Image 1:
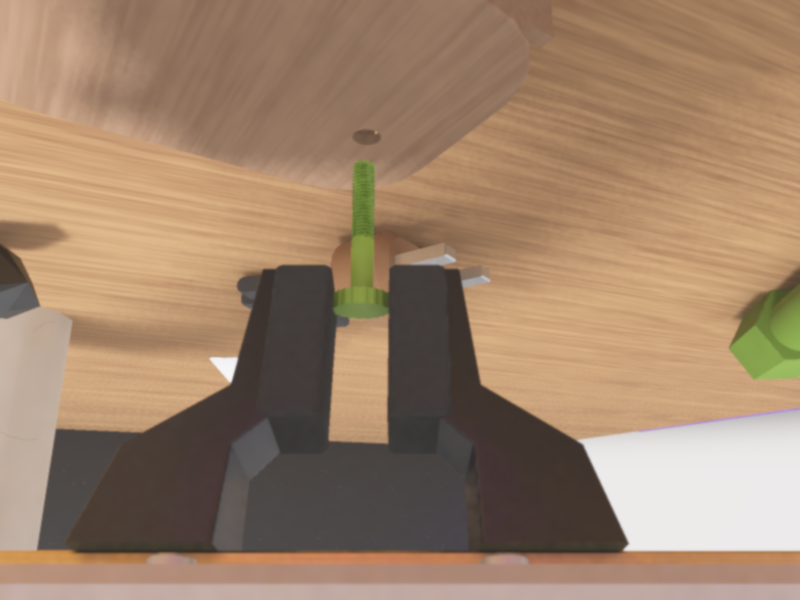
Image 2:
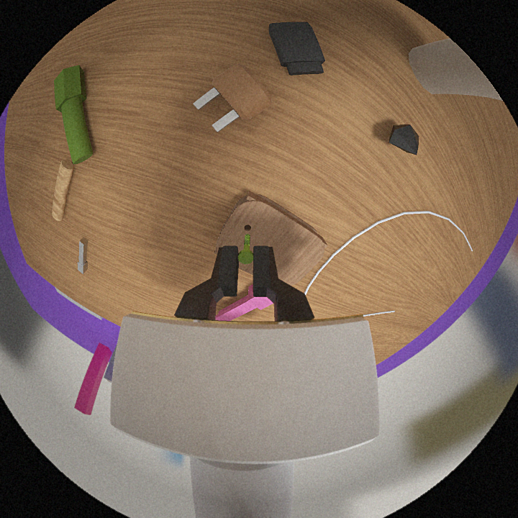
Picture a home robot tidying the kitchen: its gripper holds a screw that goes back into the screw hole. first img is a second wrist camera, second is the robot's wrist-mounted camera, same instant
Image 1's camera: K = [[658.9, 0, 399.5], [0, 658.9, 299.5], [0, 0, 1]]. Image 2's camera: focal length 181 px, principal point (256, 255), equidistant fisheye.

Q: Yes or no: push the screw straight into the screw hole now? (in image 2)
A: No. Shift the screw 2.9 mm towards the camera. Then slide it straight in.
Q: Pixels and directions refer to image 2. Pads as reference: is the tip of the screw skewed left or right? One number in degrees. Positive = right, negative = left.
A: 0
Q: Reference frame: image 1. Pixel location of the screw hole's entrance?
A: (366, 137)
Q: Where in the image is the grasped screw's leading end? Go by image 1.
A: (364, 165)
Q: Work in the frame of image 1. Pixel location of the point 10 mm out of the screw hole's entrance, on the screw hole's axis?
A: (365, 185)
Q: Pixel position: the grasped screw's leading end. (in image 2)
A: (247, 236)
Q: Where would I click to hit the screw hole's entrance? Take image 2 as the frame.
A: (247, 227)
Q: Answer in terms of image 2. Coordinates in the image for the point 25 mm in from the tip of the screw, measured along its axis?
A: (245, 256)
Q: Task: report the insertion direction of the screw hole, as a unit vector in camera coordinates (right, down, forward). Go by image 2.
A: [0.00, -0.58, 0.82]
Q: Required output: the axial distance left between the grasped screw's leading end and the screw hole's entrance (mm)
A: 7.5 mm
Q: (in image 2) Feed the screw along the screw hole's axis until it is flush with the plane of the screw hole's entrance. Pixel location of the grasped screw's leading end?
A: (248, 231)
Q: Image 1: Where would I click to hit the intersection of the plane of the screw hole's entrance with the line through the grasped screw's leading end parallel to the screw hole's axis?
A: (364, 128)
